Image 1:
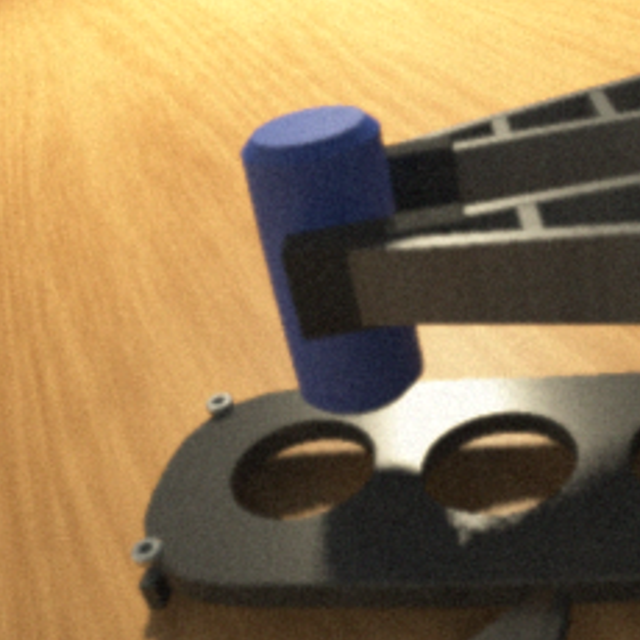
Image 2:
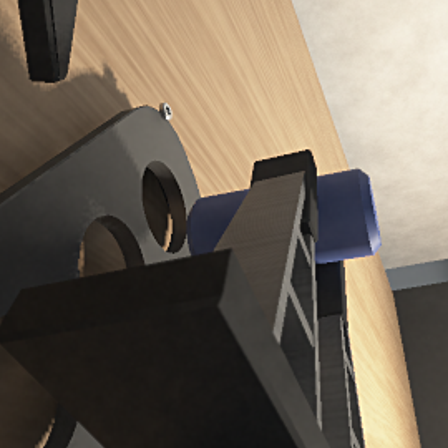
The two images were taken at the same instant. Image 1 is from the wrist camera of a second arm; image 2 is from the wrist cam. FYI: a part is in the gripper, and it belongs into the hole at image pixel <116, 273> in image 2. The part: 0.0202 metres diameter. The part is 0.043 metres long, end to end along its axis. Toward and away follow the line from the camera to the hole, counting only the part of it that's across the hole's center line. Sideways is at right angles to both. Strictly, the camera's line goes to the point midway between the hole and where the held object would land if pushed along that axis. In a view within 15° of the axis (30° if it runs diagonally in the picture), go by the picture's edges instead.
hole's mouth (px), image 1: (498, 460)
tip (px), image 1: (364, 386)
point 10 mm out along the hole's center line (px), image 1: (488, 408)
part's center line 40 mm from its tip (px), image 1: (310, 142)
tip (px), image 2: (200, 239)
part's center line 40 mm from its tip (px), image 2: (363, 212)
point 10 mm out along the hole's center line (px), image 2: (160, 265)
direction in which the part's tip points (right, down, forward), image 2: [-0.97, 0.17, 0.19]
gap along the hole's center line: 11.0 mm
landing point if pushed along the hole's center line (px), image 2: (159, 248)
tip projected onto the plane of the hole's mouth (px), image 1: (379, 441)
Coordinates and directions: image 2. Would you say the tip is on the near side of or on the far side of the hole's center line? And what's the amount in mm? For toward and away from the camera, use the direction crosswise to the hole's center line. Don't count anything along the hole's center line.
far side, 20.9 mm
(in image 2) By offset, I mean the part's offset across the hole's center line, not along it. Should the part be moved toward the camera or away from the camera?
toward the camera
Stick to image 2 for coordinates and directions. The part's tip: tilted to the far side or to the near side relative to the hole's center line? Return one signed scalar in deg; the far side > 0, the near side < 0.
-1.2
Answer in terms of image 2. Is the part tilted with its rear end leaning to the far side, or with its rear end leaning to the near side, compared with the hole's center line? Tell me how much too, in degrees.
far side, 1.2°
